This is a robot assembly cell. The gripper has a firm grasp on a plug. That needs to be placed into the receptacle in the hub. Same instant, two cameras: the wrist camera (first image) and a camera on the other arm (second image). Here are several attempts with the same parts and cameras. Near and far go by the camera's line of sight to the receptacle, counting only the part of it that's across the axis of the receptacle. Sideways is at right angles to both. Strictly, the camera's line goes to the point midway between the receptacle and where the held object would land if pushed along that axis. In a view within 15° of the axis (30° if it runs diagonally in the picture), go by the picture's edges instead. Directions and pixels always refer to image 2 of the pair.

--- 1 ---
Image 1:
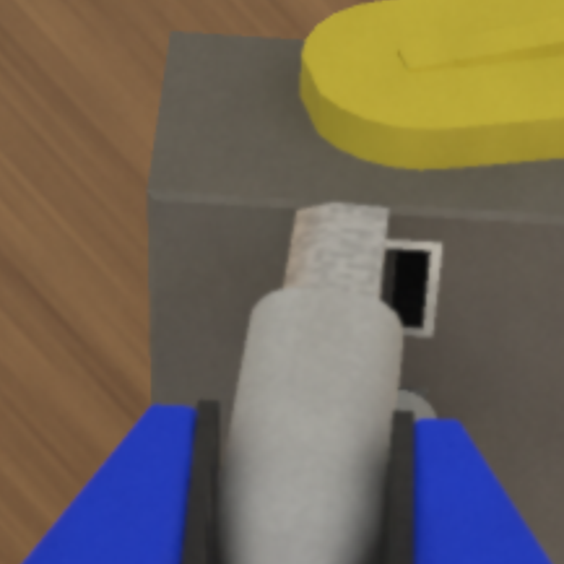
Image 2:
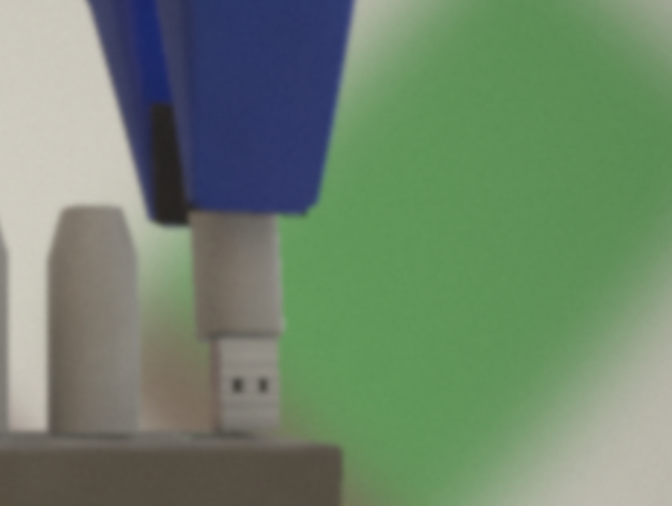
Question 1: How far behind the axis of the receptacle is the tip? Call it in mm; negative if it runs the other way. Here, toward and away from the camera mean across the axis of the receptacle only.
5.0
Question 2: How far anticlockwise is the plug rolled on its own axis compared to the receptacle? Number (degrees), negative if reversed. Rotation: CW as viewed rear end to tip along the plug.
0
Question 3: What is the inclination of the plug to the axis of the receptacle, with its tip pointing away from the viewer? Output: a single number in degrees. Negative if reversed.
-4
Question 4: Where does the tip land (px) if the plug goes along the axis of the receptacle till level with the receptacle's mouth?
(241, 434)

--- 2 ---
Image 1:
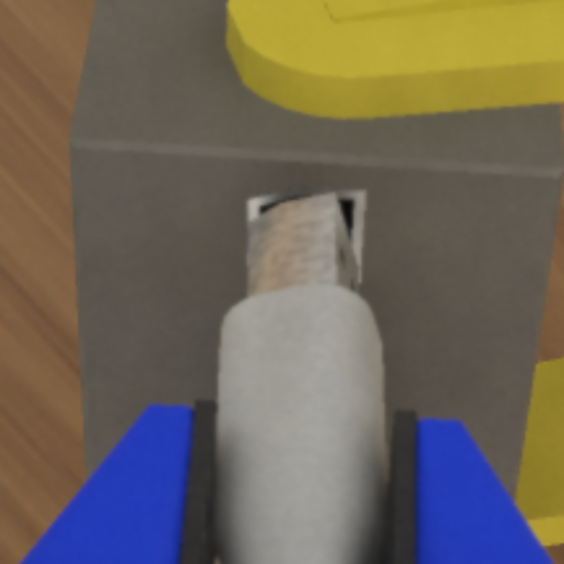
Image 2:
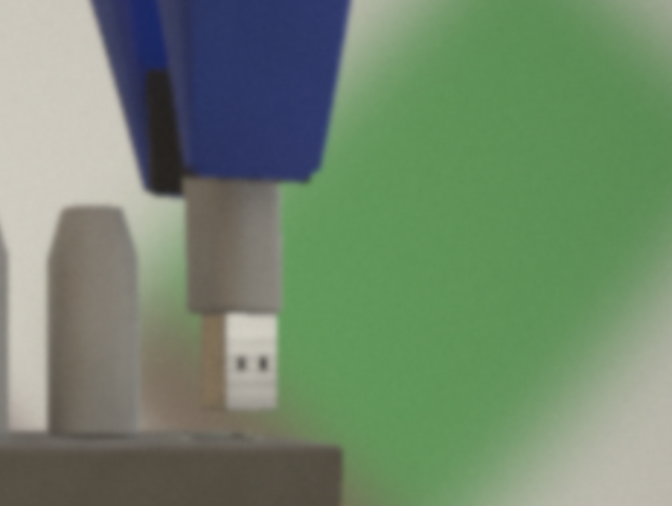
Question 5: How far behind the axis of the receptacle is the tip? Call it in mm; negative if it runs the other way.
1.1
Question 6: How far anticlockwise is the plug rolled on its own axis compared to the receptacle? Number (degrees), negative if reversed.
17
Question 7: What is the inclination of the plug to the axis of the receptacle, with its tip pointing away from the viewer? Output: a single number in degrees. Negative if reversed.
2
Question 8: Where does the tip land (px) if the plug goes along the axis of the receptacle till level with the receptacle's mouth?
(234, 435)

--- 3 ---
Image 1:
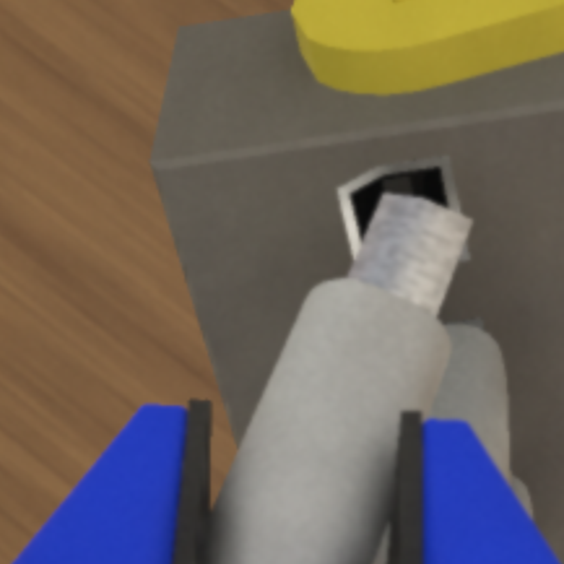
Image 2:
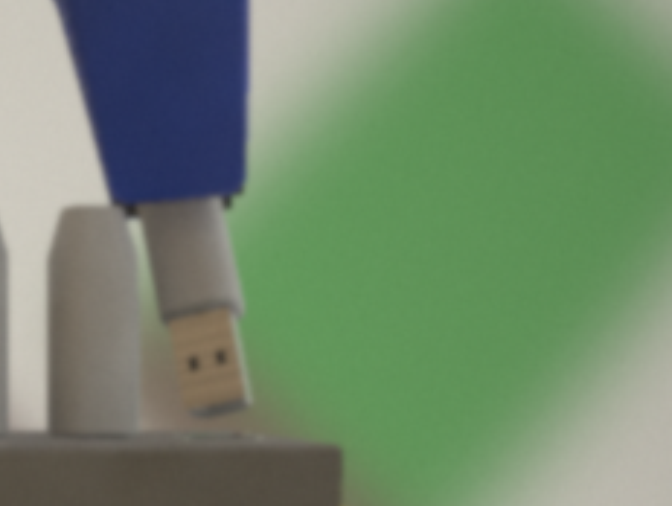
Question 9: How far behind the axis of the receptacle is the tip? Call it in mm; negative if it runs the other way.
-1.1
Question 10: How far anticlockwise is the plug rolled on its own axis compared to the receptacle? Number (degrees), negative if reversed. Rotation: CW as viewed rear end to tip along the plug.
-30
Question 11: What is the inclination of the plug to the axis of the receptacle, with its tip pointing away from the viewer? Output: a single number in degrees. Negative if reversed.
-13
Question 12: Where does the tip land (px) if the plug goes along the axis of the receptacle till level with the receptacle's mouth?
(220, 436)
